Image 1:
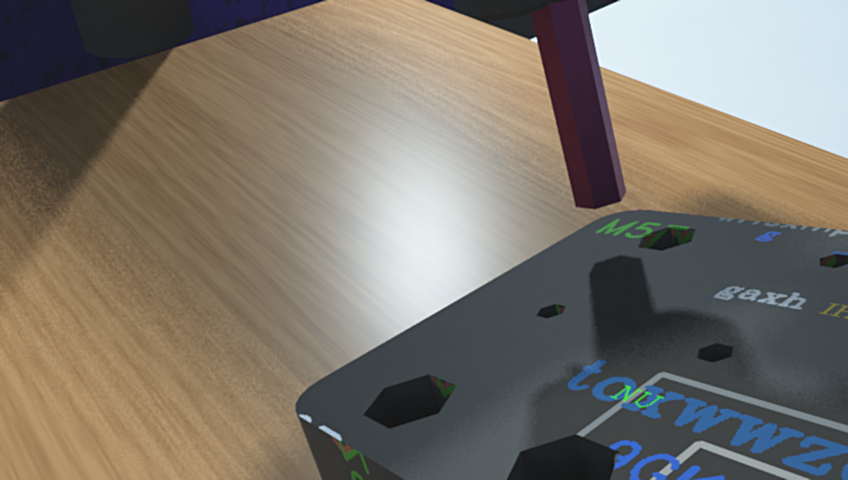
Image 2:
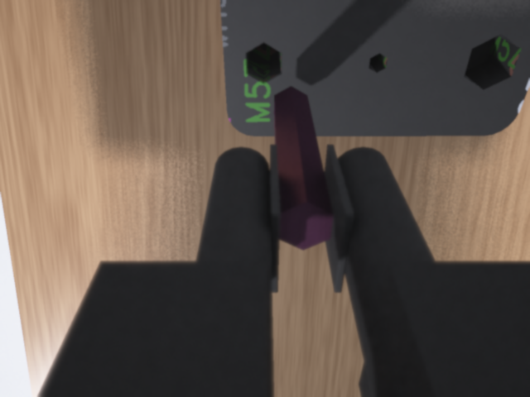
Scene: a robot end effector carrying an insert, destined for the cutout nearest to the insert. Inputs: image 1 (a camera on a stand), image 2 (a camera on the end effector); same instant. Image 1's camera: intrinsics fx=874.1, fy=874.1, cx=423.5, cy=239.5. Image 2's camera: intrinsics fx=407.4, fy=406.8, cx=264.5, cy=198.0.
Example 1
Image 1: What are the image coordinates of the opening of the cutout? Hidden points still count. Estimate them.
(666, 238)
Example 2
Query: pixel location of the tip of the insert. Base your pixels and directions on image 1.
(601, 199)
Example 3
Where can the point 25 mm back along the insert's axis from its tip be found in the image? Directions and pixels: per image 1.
(580, 108)
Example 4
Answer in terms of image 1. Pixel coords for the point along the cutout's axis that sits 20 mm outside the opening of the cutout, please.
(652, 167)
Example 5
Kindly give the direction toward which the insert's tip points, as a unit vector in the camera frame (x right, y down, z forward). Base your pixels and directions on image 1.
[0.27, 0.91, 0.31]
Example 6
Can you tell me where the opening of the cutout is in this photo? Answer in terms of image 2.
(264, 63)
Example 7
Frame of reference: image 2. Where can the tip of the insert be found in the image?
(290, 104)
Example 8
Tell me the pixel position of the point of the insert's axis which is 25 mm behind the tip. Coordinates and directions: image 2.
(294, 134)
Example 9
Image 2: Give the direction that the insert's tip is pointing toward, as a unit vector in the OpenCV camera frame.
[0.01, -0.57, 0.82]
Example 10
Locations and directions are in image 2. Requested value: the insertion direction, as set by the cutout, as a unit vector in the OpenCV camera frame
[0.00, -0.58, 0.82]
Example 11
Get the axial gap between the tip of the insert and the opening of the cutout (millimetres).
14.3
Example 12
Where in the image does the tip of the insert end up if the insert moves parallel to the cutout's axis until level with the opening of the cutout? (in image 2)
(288, 90)
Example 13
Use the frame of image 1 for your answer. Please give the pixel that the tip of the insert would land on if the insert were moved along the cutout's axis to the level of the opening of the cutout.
(612, 248)
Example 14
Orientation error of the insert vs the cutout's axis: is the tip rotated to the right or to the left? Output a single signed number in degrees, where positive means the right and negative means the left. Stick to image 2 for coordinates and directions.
0
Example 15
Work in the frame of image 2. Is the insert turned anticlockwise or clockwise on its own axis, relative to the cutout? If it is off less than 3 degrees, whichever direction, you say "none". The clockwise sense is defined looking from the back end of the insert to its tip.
none
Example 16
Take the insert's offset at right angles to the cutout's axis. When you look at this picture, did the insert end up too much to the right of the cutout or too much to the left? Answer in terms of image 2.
right
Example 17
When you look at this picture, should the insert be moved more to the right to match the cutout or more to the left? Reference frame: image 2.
left
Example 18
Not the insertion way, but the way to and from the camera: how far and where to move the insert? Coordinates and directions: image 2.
11.4 mm closer to the camera
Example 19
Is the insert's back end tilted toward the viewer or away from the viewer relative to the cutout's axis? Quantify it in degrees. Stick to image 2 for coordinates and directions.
0 degrees
